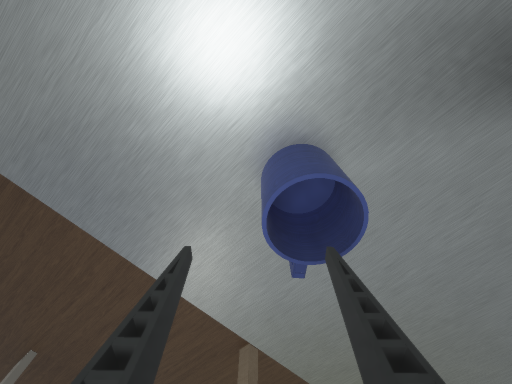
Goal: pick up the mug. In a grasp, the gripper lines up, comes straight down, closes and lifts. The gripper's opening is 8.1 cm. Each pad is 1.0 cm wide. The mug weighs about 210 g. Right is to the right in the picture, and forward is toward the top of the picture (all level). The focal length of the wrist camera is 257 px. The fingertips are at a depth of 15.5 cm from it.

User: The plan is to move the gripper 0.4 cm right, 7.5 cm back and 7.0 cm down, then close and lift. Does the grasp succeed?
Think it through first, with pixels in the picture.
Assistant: Open fingertips: [221, 269] and [304, 270]
Their height above the table: 5.7 cm
Way in: clear.
The fingers overlap it by 1.5 cm from their tips.
They only catch its edge, so the first finger pushes it aside.
Answer: No

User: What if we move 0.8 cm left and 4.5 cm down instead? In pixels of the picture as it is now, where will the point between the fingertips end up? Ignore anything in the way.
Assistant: [248, 215]

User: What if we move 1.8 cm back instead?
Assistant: [258, 275]

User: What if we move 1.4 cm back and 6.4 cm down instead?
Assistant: [258, 218]

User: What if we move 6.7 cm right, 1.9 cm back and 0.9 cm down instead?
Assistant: [359, 267]

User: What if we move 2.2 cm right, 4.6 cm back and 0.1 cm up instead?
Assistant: [290, 309]

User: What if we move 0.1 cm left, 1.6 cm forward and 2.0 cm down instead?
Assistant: [256, 212]

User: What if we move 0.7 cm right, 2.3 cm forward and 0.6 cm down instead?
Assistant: [270, 214]

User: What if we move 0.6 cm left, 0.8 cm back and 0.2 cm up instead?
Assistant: [248, 264]
